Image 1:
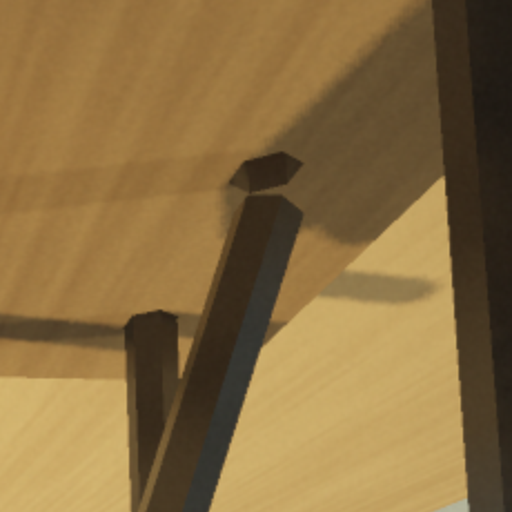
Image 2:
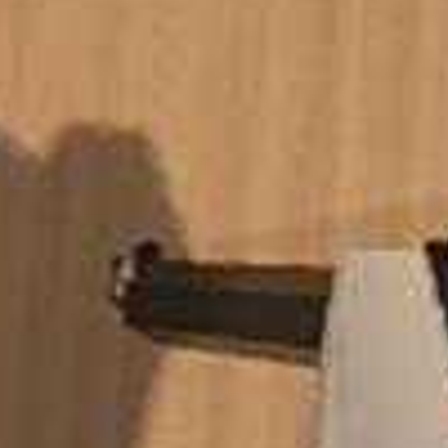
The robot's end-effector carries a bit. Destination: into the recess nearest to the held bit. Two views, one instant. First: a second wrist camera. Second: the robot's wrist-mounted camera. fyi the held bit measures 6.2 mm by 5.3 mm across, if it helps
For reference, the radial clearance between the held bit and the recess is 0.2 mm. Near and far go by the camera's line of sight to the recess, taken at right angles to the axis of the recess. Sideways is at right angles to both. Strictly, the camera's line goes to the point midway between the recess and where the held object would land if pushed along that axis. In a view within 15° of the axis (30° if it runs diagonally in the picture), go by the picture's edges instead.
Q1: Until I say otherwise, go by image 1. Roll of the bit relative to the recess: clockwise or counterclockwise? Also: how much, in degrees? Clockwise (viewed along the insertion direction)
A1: 3° counterclockwise
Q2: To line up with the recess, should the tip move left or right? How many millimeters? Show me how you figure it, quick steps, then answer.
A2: Tip at (269,209), recess at (265,173)
Gap along the axis ≈ 4.1 mm
Pushed straight in, it lands at (267,167)
Its miss has a component of 2.6 px right
Scale that way ≈ 12.08 px/mm
Offset = 2.6 / 12.08 = 0.2 mm
So: 0.2 mm left
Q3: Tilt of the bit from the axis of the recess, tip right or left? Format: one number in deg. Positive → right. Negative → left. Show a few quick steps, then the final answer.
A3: Tip at (269,209)
20 mm back along its center line: (203,416)
If it were straight, that would be at (280,420)
The difference has a component of 77.2 px left
At about 12.07 px/mm, that's 77.2 / 12.07 = 6.4 mm
Its rear end leans asin(6.4 / 20) = 19° that way, so its tip points right
So: +19
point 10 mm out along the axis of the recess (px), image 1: (270,275)
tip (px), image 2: (155,302)
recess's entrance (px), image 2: (149,283)
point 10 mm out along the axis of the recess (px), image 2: (159,301)
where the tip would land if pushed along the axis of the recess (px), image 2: (151,294)
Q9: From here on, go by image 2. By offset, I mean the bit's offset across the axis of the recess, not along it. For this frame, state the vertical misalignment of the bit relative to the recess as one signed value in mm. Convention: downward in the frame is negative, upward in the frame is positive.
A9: -0.9 mm
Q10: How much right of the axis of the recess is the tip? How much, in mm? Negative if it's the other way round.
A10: +0.2
